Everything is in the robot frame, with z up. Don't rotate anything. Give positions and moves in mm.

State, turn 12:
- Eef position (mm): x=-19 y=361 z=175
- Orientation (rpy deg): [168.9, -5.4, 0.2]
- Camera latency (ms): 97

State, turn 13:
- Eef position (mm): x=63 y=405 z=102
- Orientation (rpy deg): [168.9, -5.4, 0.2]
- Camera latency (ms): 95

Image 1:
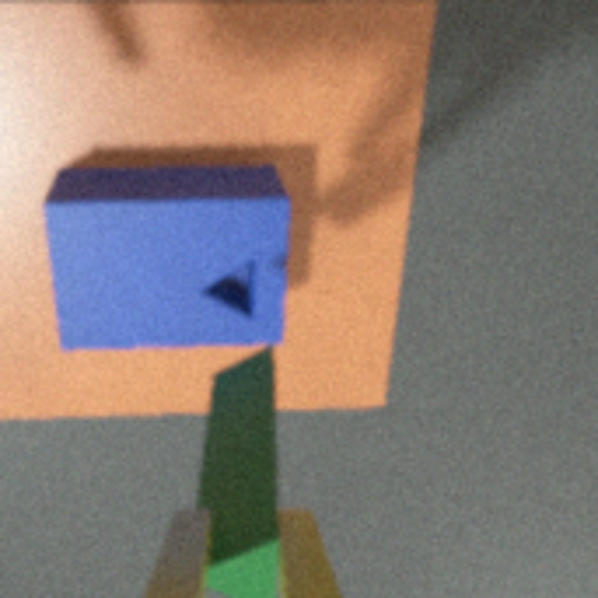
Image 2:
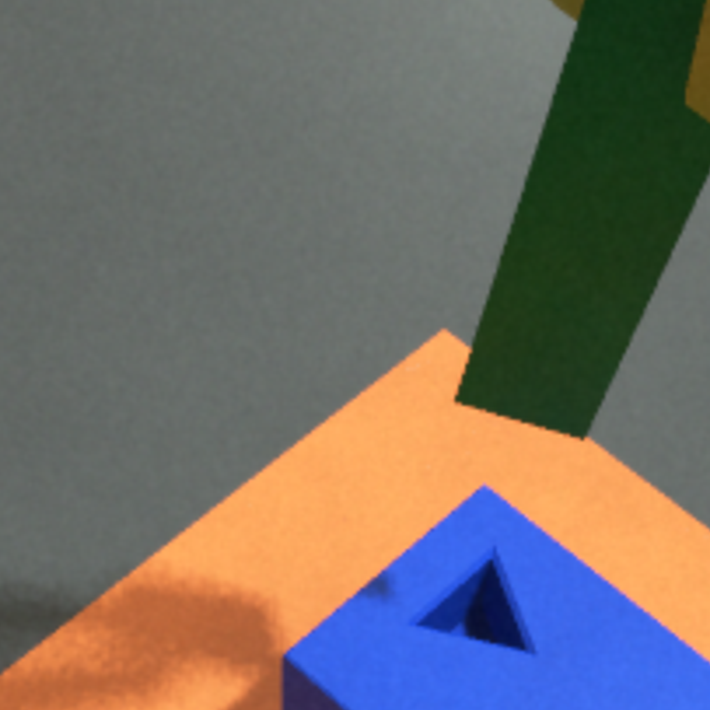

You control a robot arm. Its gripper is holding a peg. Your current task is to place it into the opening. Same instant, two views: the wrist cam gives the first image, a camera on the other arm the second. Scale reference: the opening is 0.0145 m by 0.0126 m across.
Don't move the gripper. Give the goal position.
x=63 y=405 z=102
